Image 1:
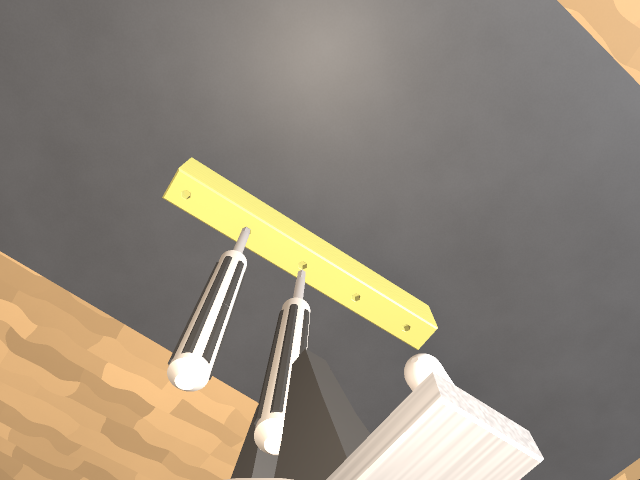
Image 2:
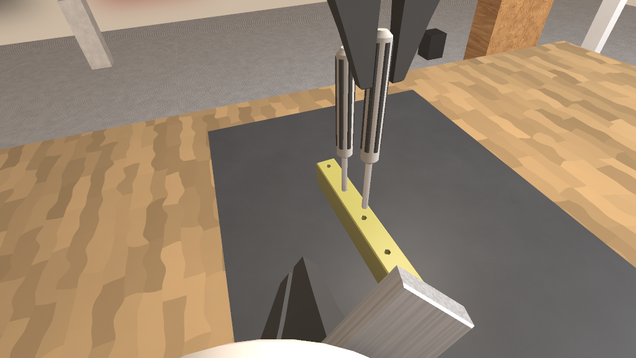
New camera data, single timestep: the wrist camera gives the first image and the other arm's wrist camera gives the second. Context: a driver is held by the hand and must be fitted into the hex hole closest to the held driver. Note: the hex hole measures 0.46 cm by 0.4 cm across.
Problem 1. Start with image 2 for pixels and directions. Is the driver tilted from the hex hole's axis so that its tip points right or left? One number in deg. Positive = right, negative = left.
-1.3
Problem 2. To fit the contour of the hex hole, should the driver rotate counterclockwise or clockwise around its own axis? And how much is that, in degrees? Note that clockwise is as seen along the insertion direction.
Hard to tell from this view: somewhere between 9.0 deg clockwise and 21.0 deg counterclockwise. A closer look or another angle would help.
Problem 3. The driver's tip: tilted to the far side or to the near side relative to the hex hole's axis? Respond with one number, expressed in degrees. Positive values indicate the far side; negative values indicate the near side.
-5.2
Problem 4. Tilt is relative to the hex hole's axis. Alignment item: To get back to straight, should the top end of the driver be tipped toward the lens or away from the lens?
The top end should be tipped 5.2° toward the lens.
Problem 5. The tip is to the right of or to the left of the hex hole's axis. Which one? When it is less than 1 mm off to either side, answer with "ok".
ok
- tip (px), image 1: [301, 273]
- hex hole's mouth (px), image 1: [302, 265]
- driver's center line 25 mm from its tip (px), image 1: [298, 294]
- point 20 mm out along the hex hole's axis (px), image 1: [301, 284]
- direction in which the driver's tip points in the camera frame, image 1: [0.02, -0.30, 0.95]
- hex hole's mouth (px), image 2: [363, 217]
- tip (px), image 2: [364, 207]
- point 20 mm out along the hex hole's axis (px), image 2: [364, 197]
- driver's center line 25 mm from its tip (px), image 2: [367, 178]
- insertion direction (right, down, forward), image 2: [0.05, 0.75, 0.66]
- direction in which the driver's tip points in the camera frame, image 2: [0.01, 0.81, 0.59]
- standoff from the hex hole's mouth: 10 mm
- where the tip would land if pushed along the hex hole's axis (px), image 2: [363, 217]
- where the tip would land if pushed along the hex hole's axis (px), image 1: [302, 264]
